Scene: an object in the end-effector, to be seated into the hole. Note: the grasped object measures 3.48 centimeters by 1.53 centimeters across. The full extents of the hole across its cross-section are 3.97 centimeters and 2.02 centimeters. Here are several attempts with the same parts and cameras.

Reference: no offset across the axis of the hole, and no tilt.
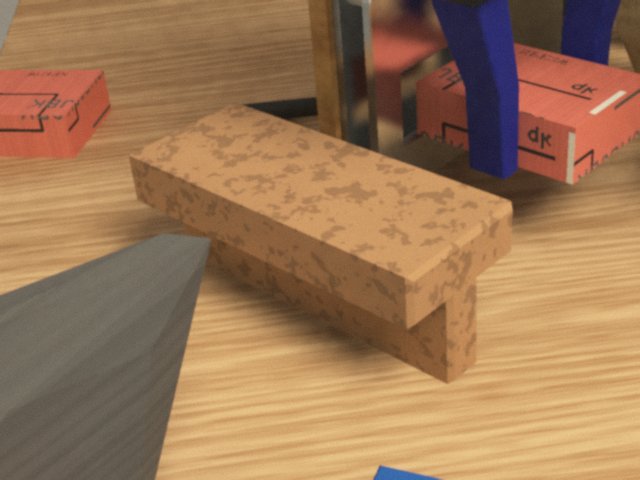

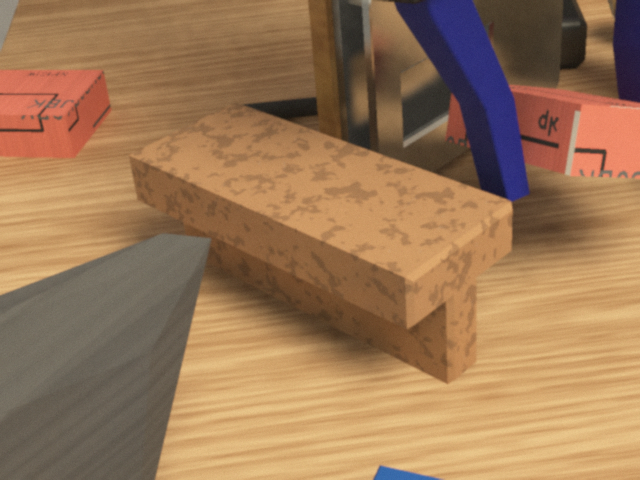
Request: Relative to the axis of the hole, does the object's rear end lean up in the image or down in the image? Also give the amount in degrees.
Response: Up, 3 degrees
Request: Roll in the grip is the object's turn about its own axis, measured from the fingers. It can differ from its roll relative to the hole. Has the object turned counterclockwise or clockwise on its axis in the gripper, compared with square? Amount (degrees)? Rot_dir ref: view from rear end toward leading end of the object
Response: Clockwise, 21 degrees
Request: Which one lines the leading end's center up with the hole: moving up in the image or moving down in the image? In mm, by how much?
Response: Up, 3.9 mm
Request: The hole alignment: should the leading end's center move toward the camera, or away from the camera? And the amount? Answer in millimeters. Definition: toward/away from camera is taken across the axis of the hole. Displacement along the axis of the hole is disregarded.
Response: Away, 7.2 mm
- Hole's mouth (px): [449, 83]
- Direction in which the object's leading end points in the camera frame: [-0.46, -0.24, 0.86]

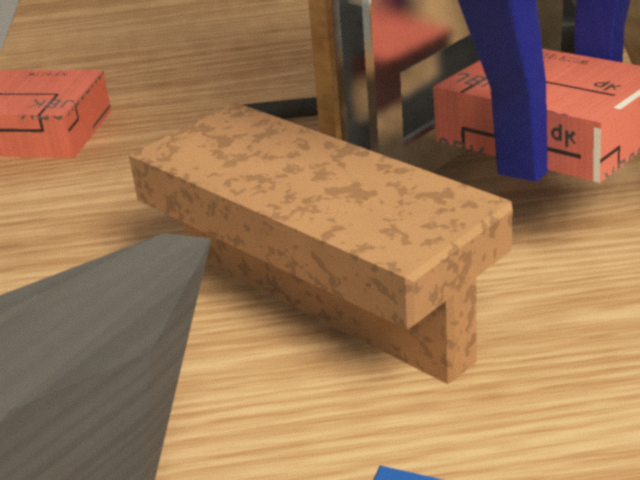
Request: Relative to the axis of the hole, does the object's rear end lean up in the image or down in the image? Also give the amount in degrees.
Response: Up, 3 degrees
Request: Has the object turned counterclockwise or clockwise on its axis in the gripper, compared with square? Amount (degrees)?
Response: Counterclockwise, 1 degree
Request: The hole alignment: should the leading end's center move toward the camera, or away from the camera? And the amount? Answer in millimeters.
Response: Away, 3.4 mm
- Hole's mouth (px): [449, 83]
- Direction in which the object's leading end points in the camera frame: [-0.73, -0.26, 0.63]

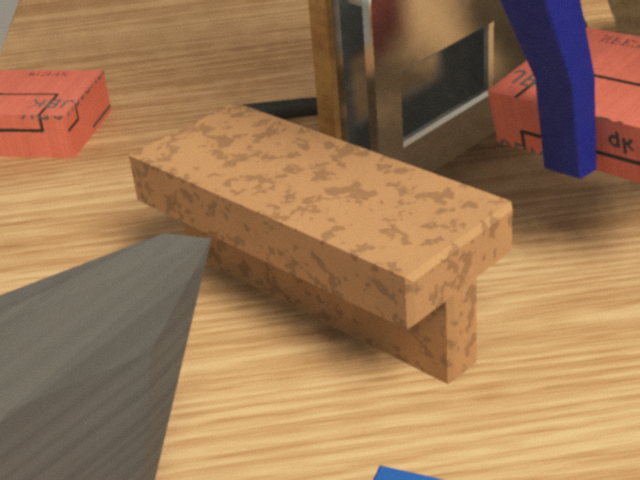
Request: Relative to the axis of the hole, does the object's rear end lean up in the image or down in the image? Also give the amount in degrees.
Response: Up, 2 degrees
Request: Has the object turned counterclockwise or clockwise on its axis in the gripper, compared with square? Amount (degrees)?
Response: Counterclockwise, 10 degrees
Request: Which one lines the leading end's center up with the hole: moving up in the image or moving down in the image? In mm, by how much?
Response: Down, 6.1 mm
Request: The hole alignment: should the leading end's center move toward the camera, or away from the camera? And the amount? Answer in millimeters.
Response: Away, 2.9 mm
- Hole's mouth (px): [449, 83]
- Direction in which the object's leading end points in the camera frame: [-0.65, -0.29, 0.70]

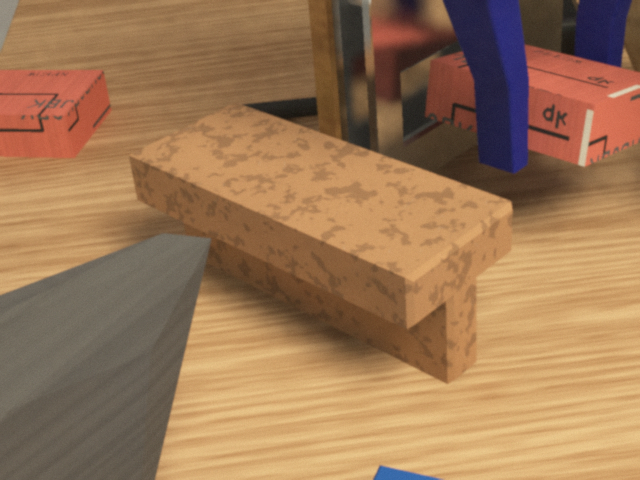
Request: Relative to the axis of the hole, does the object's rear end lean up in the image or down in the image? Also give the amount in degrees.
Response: 0 degrees
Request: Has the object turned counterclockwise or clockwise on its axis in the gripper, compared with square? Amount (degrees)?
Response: Clockwise, 11 degrees
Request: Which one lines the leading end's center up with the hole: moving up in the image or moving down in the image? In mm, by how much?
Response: Down, 2.8 mm
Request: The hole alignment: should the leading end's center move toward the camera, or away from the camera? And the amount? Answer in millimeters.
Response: Away, 1.3 mm
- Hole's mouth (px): [449, 83]
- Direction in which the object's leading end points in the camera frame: [-0.73, -0.32, 0.60]
